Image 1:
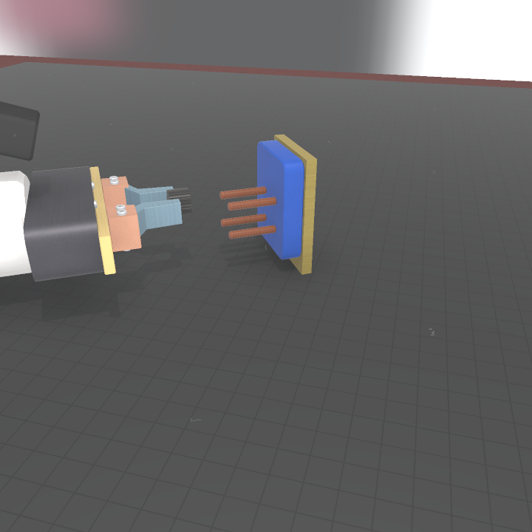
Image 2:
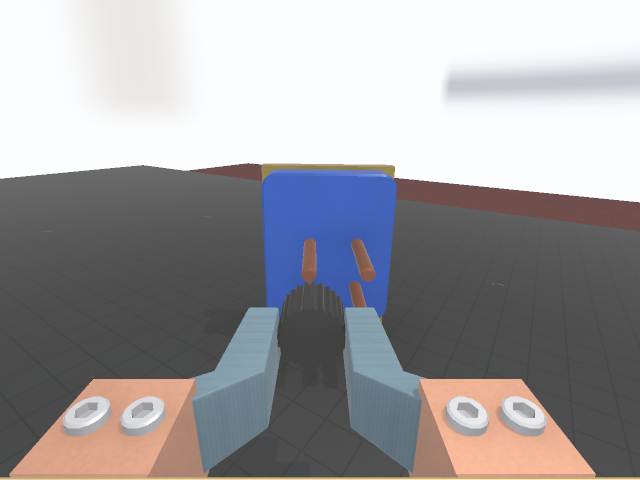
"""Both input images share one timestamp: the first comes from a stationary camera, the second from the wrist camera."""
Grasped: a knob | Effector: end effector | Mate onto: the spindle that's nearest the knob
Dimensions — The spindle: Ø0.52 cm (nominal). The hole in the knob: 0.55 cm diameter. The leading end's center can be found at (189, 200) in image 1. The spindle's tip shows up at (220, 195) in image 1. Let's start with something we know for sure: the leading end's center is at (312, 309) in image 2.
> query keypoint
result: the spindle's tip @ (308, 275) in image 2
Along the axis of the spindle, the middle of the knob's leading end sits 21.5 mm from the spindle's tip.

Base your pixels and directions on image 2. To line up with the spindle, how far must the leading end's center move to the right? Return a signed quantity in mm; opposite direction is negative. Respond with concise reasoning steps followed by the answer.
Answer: Leading end at (312, 309), spindle at (308, 275)
Gap along the axis ≈ 21.5 mm
Pushed straight on, it lands at (313, 276)
Its miss has a component of 4.2 px to the right
Scale that way ≈ 2.94 px/mm
Offset = 4.2 / 2.94 = 1.4 mm
Answer: -1.4
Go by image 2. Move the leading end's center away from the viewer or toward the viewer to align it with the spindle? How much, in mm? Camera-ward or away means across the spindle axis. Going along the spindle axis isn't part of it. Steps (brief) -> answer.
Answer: Image 2: leading end at (312, 309), spindle at (308, 275)
Image 1: leading end at (189, 200), spindle at (220, 195)
Let g be the gap along the axis, d the offset away from image 2's camera, and s the offset to the right in image 2
s ≈ 1.4 mm
In image 2 it looks 9.4 mm out along the axis: 0.43 g + 0.9 d - 0.01 s = 9.4
In image 1 it looks 20.7 mm out along the axis: 0.97 g + 0.09 d - 0.21 s = 20.7
Solving: g = 21.6 mm, d = 0.1 mm
Answer: Toward, 0.1 mm
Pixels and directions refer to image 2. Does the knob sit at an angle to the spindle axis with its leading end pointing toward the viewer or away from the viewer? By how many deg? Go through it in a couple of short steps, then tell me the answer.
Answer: If it were straight, the knob would be seen about 31° from end-on
It's seen about 31° from end-on
Its tail end leans 31 - 31 = 0°
Answer: 0°
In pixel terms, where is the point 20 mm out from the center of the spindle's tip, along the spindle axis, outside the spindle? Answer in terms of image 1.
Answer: (190, 199)
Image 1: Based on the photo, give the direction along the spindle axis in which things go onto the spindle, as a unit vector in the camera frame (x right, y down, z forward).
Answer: [0.95, -0.16, 0.28]
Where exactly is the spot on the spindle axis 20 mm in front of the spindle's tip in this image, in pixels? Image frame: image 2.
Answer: (307, 305)
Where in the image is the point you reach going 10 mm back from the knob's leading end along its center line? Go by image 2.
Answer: (312, 330)
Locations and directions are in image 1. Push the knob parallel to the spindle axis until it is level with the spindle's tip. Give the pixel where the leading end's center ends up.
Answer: (220, 196)
